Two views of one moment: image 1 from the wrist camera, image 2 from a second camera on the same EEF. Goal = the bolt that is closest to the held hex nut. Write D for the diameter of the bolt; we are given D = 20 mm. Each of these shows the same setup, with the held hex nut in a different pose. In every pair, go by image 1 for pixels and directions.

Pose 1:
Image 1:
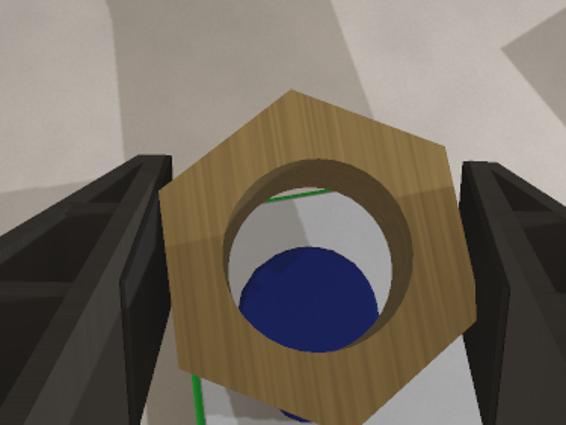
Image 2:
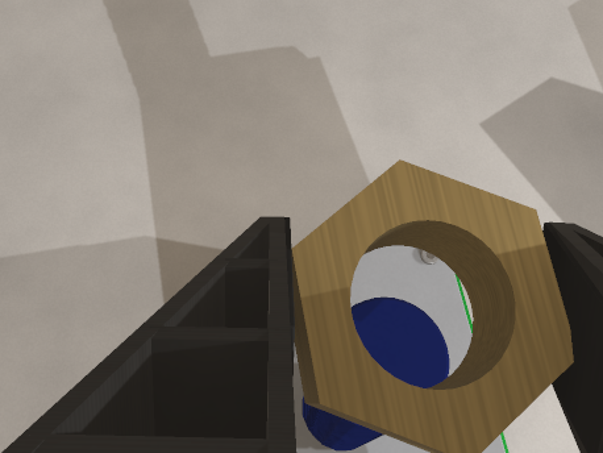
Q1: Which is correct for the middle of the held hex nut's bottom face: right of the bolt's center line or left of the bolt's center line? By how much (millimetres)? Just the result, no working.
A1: Right, 0.2 mm

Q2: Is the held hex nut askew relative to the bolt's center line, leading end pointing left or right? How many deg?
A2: Left, 3°

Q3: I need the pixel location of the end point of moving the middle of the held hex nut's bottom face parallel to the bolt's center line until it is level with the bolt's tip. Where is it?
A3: (310, 288)

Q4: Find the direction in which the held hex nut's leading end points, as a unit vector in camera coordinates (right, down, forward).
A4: [-0.05, 0.32, 0.94]

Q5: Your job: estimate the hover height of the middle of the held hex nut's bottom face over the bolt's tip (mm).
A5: 13.2 mm

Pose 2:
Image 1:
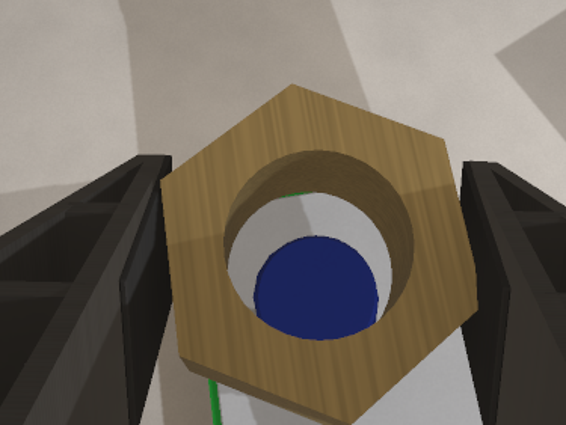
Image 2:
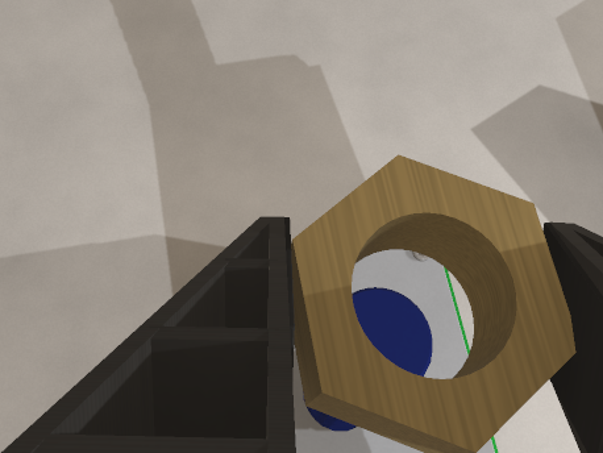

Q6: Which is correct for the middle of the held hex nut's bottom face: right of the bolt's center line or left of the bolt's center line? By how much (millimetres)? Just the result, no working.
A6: Left, 1.0 mm

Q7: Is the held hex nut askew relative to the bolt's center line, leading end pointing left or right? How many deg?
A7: Left, 3°

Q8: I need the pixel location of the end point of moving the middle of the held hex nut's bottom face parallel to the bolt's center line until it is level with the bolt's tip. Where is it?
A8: (310, 311)

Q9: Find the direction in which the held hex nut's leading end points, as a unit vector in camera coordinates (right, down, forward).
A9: [-0.06, 0.41, 0.91]

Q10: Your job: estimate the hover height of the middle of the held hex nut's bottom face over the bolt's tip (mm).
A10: 29.8 mm
